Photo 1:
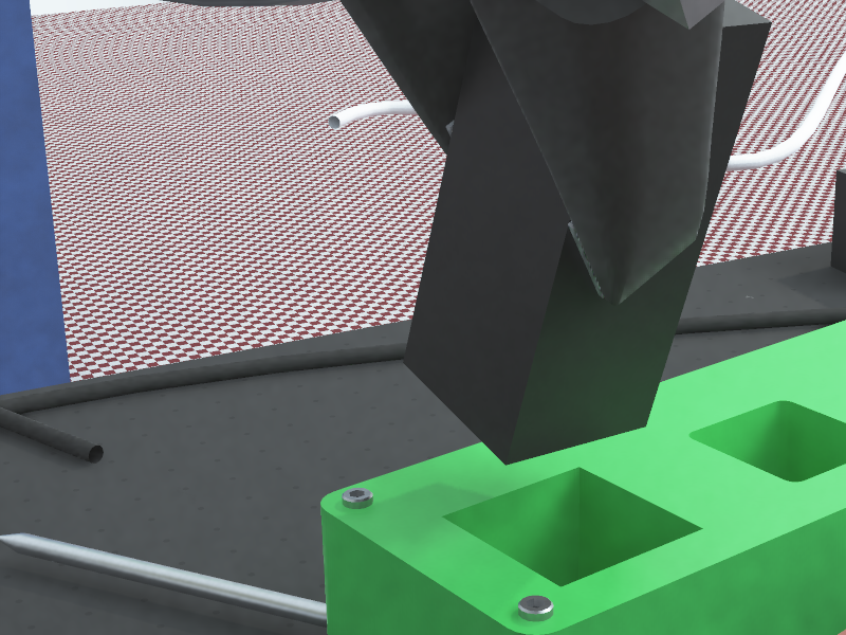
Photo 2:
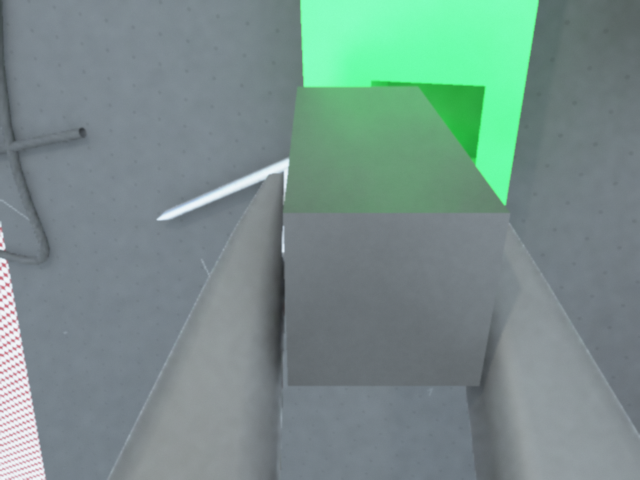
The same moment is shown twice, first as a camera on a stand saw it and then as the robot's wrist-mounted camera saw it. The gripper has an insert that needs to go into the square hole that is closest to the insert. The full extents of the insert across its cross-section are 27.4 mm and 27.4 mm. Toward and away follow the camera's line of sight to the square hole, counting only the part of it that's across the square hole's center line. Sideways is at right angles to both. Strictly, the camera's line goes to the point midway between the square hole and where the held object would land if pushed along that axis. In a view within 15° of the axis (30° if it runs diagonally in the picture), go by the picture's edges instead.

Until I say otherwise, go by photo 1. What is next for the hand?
Swing the insert's back end 13 degrees to the left and 11 degrees away from the viewer, pivoting on its tip. Shift the insert 0.7 cm to the right and 1.3 cm toward the viewer. Then guide it straight in.
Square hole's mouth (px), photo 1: [570, 522]
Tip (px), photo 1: [523, 394]
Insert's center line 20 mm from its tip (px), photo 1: [552, 285]
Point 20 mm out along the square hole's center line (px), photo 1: [571, 399]
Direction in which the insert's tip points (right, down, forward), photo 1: [-0.18, 0.84, 0.52]
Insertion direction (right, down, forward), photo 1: [0.03, 0.94, 0.34]
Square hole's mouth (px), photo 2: [422, 136]
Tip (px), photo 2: [355, 144]
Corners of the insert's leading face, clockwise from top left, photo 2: [297, 86], [418, 86], [408, 197], [298, 197]
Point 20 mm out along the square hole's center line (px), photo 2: [412, 167]
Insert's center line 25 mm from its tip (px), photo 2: [364, 184]
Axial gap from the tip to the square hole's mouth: 1.6 cm
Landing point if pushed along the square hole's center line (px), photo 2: [368, 123]
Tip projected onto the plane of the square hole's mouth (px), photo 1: [524, 485]
